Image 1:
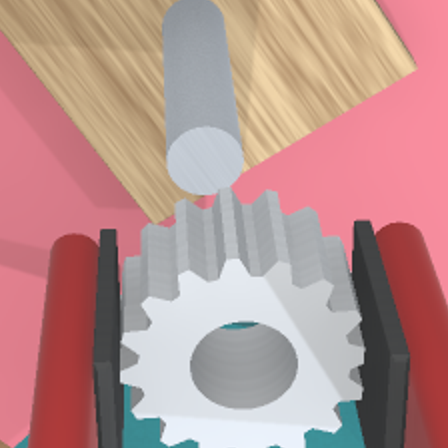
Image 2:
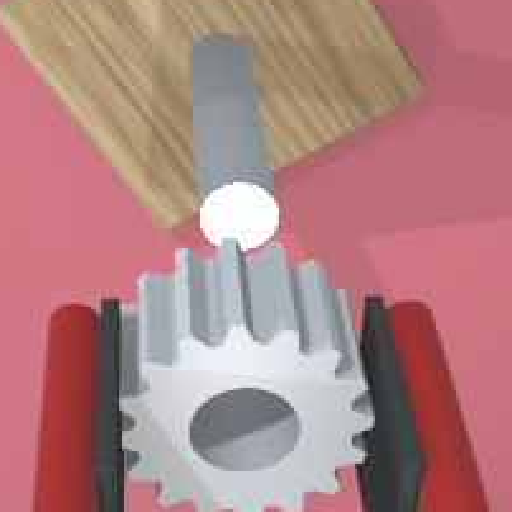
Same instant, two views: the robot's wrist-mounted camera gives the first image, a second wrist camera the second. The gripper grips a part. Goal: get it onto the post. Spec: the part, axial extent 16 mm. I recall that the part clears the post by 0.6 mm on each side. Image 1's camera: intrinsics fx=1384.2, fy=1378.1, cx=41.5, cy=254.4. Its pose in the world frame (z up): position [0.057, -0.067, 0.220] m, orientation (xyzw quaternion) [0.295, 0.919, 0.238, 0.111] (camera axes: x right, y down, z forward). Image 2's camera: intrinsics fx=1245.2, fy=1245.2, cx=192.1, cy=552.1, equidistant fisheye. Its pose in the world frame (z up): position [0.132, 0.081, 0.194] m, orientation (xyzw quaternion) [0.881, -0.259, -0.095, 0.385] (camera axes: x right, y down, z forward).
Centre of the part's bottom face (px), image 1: (235, 288)
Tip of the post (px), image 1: (205, 161)
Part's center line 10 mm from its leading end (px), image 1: (240, 337)
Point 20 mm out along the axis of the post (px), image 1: (211, 236)
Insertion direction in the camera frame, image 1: [0.06, -0.50, 0.86]
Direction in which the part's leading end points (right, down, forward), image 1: [0.06, -0.50, 0.86]
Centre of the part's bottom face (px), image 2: (235, 337)
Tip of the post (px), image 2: (239, 217)
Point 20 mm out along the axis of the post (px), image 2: (250, 306)
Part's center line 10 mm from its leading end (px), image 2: (241, 396)
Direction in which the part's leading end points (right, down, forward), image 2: [-0.03, -0.73, 0.69]
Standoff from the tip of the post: 28.8 mm
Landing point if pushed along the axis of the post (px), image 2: (221, 203)
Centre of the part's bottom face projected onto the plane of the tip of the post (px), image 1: (222, 174)

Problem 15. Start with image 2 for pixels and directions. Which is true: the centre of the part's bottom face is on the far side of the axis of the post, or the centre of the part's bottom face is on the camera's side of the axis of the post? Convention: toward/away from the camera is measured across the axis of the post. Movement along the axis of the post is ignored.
Camera's side

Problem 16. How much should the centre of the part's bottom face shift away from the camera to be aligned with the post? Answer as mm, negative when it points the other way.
2.3

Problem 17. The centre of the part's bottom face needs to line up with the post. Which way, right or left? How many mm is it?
2.0 mm right

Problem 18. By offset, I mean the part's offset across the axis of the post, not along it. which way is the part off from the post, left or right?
left

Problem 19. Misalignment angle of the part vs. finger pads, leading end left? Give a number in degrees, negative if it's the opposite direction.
0.0
